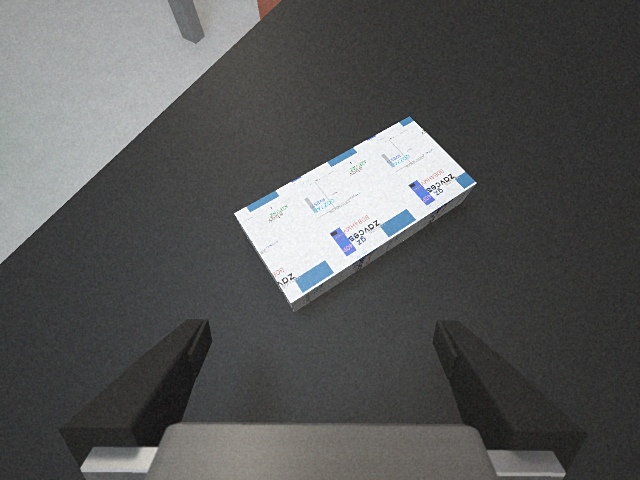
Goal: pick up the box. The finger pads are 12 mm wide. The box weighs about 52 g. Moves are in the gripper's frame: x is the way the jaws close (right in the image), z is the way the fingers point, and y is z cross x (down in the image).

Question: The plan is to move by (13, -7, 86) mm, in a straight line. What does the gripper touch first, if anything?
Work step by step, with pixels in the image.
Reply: Path of the gripper's tip: (322, 330) to (342, 226)
Height above the table: 60 mm to 11 mm
After 61 mm, a finger hits the box at (257, 250).
Answer: The box

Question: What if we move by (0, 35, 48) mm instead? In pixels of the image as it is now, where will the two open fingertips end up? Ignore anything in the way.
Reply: (244, 319) and (400, 320)

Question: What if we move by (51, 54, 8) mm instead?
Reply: (333, 403) and (515, 405)

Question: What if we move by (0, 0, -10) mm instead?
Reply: (202, 348) and (442, 349)

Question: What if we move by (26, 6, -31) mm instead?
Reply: (263, 411) and (540, 413)

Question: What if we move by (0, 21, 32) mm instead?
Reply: (235, 319) and (409, 320)
